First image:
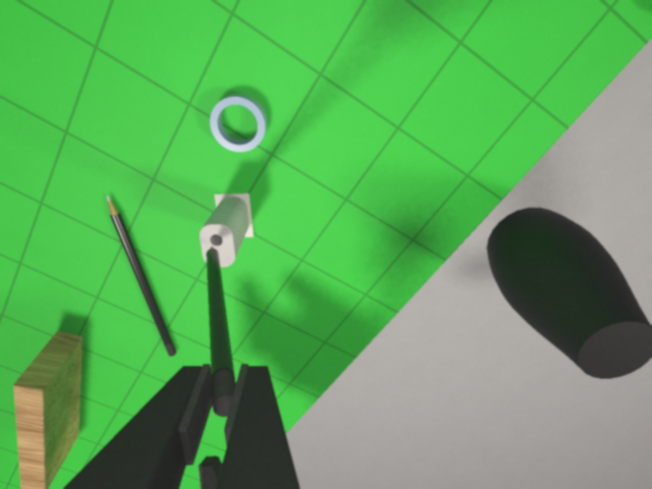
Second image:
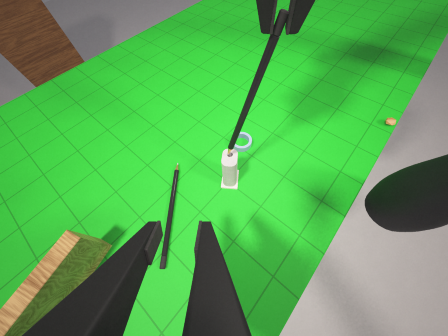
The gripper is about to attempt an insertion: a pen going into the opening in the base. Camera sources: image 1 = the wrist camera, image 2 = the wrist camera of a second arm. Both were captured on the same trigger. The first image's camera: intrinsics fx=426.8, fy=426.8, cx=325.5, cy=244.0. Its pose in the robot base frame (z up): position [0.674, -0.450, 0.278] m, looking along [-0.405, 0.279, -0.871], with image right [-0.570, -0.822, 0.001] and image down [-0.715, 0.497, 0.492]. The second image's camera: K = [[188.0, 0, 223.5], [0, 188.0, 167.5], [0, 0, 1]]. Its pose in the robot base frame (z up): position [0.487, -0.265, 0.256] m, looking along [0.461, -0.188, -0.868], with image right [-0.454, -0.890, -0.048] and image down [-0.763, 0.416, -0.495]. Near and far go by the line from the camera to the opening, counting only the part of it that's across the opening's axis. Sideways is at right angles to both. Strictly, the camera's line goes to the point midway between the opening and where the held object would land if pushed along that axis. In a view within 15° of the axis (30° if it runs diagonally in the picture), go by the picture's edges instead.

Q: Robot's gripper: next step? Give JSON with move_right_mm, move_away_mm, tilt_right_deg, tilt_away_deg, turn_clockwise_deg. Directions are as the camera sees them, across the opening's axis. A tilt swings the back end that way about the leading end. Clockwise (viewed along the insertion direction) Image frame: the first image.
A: {"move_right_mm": 0.4, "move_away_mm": -4.0, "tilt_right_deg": -10, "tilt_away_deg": 14, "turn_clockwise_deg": 0}
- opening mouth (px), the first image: (216, 240)
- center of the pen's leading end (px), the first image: (211, 246)
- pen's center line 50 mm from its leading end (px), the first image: (214, 277)
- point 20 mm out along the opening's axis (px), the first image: (207, 254)
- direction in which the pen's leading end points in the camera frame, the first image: [-0.27, -0.30, 0.91]
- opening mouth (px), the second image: (229, 154)
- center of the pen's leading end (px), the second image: (227, 155)
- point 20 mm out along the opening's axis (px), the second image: (229, 144)
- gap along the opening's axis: 2.3 mm
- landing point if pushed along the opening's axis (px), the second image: (227, 156)
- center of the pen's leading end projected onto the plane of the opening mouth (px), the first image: (212, 245)
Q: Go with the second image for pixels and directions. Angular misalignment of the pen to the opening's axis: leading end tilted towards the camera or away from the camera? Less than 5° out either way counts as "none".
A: none
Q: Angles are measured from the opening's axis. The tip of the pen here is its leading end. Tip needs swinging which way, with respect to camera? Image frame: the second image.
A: Away from the camera.
